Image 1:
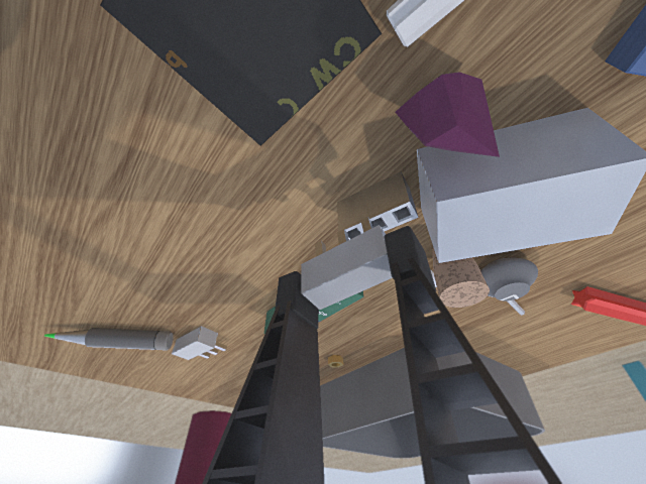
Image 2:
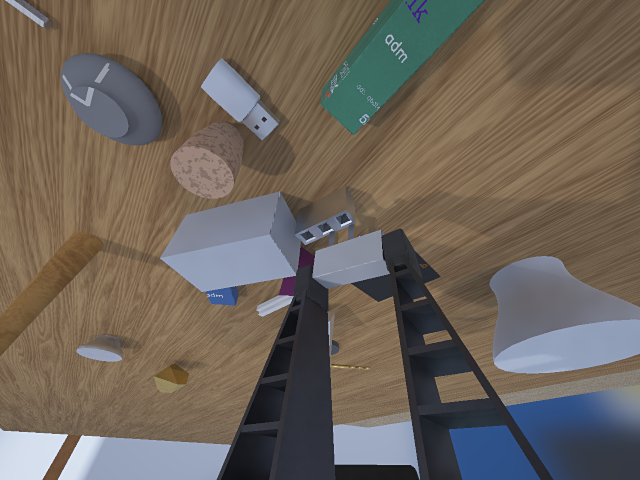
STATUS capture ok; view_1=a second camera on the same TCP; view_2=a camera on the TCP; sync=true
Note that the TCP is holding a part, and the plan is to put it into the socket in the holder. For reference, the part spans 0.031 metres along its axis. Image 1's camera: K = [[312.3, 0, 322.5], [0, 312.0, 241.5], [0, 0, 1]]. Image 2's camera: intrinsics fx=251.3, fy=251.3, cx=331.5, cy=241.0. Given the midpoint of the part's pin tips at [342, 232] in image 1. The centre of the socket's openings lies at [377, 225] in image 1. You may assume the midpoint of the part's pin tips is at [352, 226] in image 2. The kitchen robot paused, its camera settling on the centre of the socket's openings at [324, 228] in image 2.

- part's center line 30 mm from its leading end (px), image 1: [351, 283]
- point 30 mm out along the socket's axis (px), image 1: [386, 279]
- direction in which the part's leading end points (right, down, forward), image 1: [-0.06, -0.66, 0.75]
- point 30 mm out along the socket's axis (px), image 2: [323, 272]
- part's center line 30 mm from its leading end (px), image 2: [351, 274]
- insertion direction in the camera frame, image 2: [0.00, -0.73, 0.68]
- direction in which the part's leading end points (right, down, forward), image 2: [0.07, -0.79, 0.61]
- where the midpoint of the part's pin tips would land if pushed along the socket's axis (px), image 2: [352, 224]
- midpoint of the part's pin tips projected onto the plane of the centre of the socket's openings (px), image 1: [342, 230]
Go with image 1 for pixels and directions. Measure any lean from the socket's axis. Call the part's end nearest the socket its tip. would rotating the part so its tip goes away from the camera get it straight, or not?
no
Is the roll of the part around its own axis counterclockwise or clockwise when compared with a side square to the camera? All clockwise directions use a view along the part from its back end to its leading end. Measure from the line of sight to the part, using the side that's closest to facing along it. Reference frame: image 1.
counterclockwise
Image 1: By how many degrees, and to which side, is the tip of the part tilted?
5° to the left
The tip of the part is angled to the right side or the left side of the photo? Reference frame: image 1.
It is angled to the left side.
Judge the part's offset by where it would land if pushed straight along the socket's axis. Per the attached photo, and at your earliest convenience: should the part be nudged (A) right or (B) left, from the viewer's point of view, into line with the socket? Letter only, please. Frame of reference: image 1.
A
